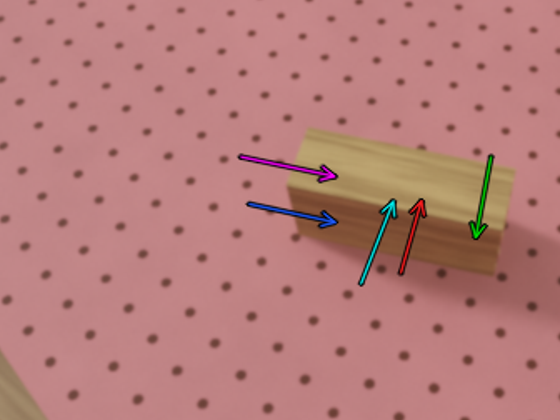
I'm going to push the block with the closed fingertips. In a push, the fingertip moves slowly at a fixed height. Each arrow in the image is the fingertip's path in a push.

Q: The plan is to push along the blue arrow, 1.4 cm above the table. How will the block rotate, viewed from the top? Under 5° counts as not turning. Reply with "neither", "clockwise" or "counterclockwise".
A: counterclockwise
